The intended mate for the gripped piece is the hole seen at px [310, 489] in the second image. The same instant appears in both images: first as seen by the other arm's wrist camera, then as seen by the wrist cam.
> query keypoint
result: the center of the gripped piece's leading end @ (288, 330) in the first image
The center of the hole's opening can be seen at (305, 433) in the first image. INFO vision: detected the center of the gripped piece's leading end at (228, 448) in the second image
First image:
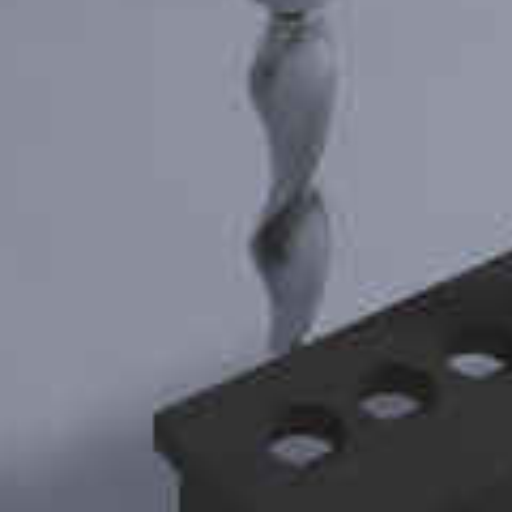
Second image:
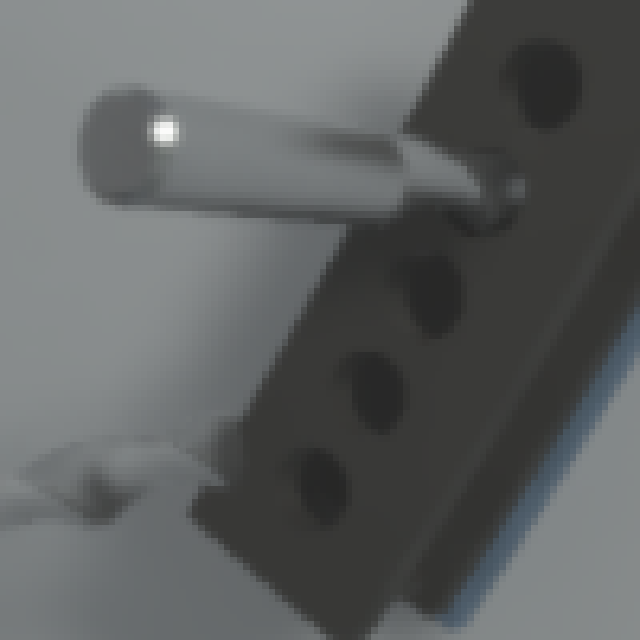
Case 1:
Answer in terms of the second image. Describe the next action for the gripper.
Tilt the gripped piece's back end 5 degrees toward the top of the picture, pivoting on its leading end. Move the gripped piece 6.8 mm toward the bottom of the picture and 4.1 mm nearer to the camera. Then push it straight in.
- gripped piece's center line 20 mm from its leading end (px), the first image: (289, 217)
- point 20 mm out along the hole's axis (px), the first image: (314, 319)
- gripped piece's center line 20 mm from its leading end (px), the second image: (131, 475)
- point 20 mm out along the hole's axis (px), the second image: (224, 505)
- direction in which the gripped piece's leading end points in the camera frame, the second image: [0.65, 0.03, 0.76]
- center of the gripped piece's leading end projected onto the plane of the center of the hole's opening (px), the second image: (276, 442)
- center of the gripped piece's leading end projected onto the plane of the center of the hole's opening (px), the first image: (283, 393)

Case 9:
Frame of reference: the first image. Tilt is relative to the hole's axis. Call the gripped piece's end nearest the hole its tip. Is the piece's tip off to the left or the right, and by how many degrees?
The right, 2°

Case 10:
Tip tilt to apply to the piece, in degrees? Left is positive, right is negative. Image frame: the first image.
+2°
